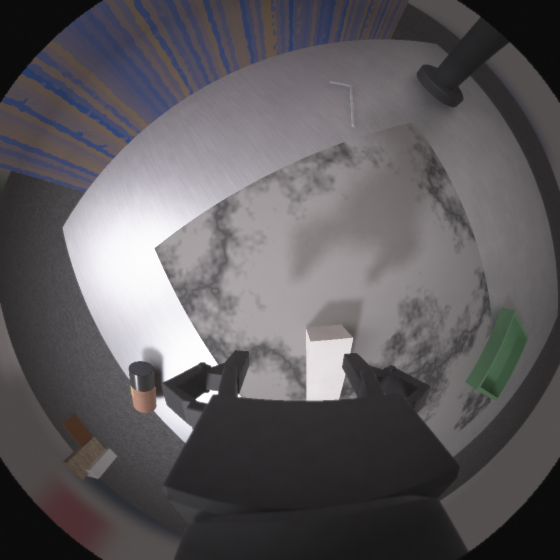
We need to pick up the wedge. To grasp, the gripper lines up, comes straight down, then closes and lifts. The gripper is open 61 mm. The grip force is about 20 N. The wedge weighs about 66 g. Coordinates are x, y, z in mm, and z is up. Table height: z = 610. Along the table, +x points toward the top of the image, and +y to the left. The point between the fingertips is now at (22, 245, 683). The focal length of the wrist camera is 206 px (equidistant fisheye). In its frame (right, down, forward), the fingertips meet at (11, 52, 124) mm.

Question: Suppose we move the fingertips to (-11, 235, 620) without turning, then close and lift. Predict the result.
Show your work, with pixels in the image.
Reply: Open fingertips: (271, 360) and (333, 361)
Their height above the table: 10 mm
Way in: a finger hits the wedge at (338, 364).
Answer: A finger hits the wedge on the way in.

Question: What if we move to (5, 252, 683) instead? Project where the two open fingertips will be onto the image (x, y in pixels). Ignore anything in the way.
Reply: (241, 380) and (330, 383)

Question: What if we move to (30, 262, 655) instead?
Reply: (232, 332) and (312, 336)

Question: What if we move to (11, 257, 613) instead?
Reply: (249, 337) and (311, 339)

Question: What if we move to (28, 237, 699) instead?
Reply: (258, 362) and (363, 362)

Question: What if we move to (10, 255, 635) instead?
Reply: (247, 345) and (316, 348)

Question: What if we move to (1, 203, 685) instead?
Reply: (313, 388) and (393, 381)

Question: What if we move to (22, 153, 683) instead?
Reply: (385, 354) and (446, 346)

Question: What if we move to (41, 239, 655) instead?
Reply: (262, 319) and (343, 321)
